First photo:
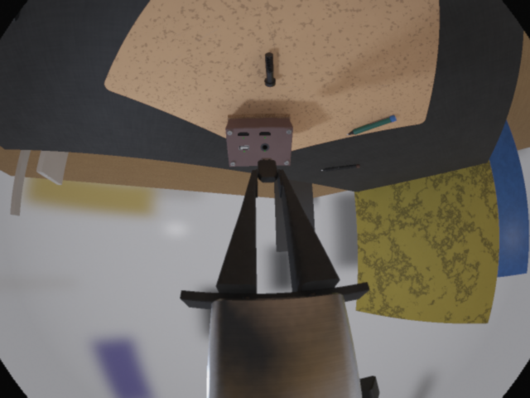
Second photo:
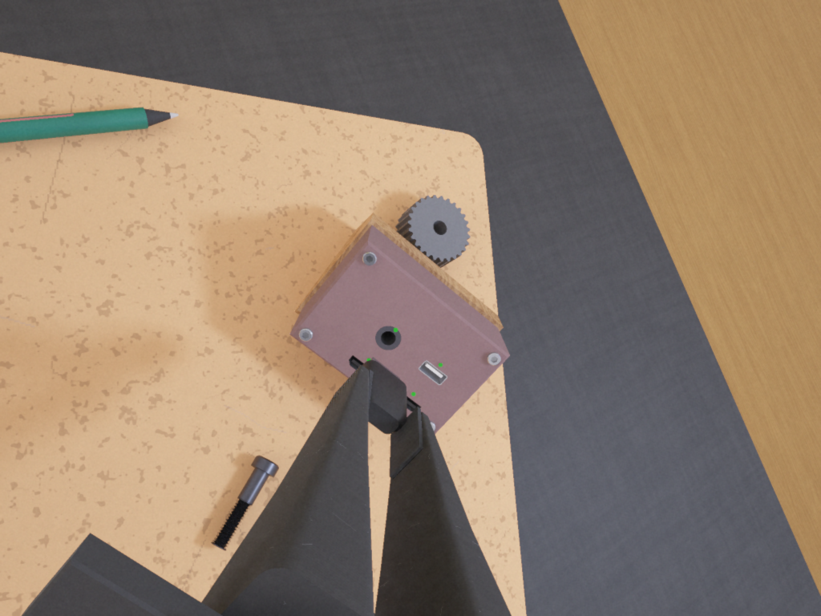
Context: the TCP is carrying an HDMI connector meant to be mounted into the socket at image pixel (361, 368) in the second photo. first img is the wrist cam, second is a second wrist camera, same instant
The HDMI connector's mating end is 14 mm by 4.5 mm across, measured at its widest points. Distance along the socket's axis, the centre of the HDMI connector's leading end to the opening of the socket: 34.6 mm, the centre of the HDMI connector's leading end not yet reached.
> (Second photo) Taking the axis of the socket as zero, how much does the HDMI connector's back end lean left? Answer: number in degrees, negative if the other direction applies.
0

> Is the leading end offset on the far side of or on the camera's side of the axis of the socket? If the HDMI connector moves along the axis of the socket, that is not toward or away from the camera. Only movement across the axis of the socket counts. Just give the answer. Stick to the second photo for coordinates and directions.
Camera's side

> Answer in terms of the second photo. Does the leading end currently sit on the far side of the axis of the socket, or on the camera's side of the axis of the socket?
Camera's side
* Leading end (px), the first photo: [266, 159]
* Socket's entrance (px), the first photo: [264, 133]
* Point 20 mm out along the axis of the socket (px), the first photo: [265, 140]
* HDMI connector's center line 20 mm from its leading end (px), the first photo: [267, 169]
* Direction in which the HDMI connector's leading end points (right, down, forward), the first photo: [-0.04, -0.66, 0.75]
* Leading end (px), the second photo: [383, 371]
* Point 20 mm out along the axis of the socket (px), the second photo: [358, 386]
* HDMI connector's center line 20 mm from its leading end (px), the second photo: [381, 393]
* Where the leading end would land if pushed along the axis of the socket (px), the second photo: [385, 340]
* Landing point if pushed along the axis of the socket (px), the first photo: [265, 146]

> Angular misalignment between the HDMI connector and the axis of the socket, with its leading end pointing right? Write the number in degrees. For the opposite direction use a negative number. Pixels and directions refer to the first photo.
0

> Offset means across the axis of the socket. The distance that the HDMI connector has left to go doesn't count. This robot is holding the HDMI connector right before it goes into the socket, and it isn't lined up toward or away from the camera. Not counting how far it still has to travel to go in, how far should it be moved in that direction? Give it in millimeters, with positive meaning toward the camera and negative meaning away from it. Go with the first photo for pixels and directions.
+17.6 mm
